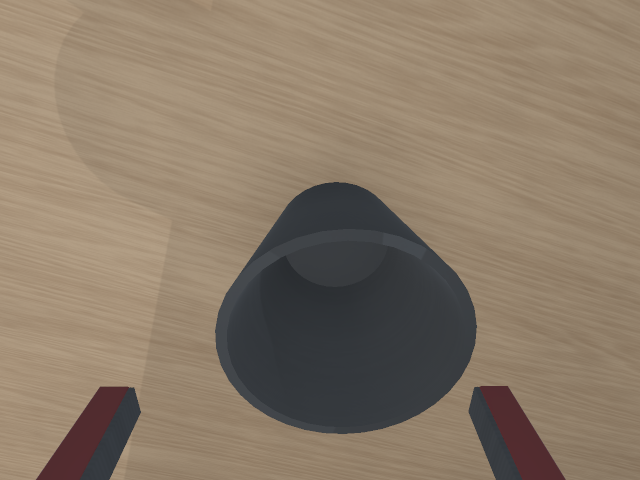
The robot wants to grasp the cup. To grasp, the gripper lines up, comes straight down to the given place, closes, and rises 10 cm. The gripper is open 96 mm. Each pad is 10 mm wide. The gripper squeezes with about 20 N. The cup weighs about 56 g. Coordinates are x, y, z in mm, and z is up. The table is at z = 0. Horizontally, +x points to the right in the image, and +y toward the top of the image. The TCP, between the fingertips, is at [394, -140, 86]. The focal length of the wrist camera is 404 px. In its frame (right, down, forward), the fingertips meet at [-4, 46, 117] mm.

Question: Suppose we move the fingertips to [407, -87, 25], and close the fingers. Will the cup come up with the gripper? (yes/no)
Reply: no

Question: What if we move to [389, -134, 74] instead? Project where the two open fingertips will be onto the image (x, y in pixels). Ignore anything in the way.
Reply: [133, 352] and [443, 352]

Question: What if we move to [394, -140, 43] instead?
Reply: [182, 308] and [432, 308]

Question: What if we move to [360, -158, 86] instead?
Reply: [39, 442] and [352, 441]
